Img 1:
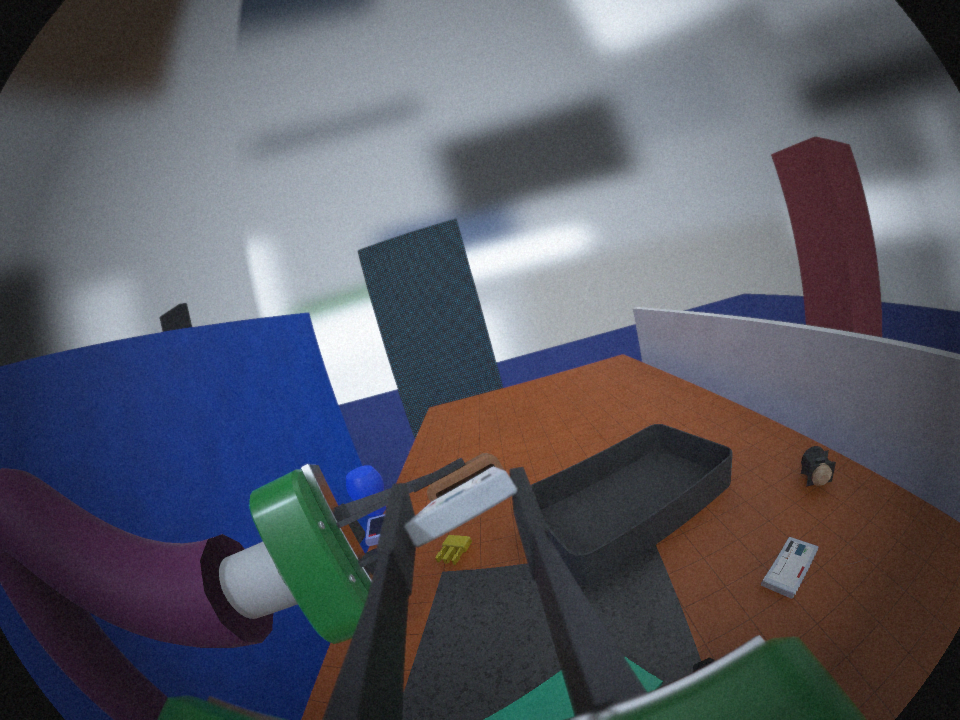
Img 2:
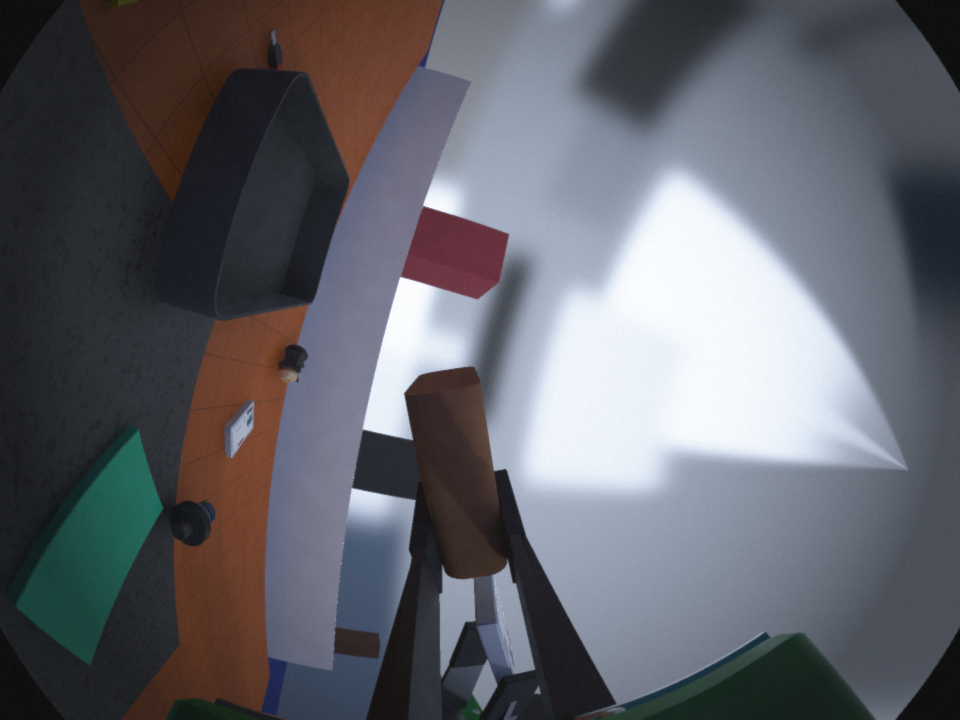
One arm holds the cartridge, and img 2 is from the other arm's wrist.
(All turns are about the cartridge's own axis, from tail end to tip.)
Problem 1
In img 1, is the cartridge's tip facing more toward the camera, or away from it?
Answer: away
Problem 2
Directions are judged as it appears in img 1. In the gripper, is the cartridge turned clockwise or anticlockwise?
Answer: anticlockwise
